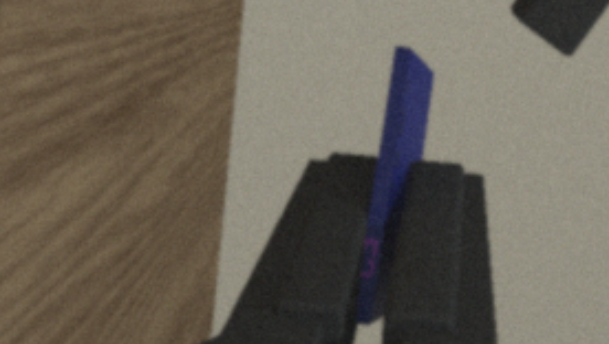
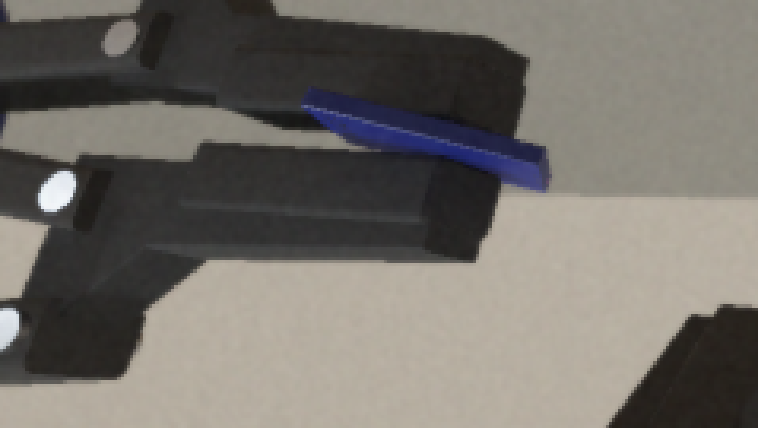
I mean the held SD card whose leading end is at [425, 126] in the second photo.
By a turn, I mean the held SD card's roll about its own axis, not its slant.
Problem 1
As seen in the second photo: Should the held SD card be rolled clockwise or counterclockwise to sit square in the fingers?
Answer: Counterclockwise
